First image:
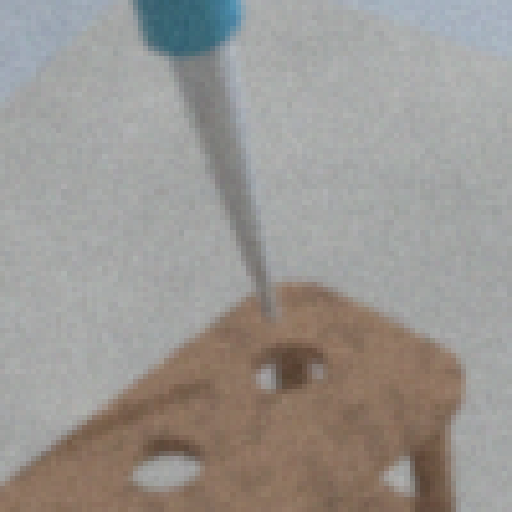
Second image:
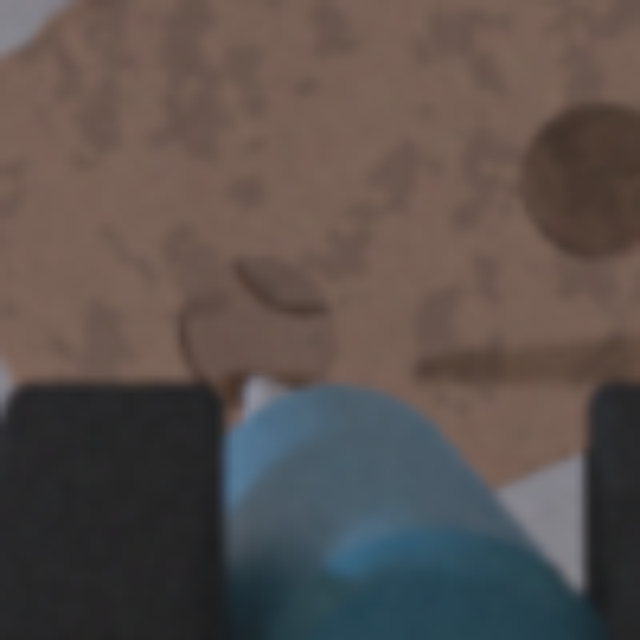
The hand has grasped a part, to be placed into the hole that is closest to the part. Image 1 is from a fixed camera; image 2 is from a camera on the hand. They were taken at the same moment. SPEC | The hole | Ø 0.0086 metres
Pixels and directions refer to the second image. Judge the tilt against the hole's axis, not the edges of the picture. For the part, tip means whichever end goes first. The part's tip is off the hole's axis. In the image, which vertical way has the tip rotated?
Down
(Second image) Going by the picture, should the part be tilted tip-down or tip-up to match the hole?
tip-up
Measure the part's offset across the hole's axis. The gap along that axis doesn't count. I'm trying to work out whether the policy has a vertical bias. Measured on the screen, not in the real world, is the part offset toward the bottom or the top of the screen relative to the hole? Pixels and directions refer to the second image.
Bottom
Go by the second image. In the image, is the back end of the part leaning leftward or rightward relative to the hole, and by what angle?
Rightward, 9°
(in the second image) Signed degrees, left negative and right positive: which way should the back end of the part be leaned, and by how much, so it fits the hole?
-9°
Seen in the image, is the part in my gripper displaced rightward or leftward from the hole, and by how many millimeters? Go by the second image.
Rightward, 0.8 mm
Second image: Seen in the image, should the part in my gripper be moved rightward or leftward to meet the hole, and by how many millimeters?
Leftward, 0.8 mm
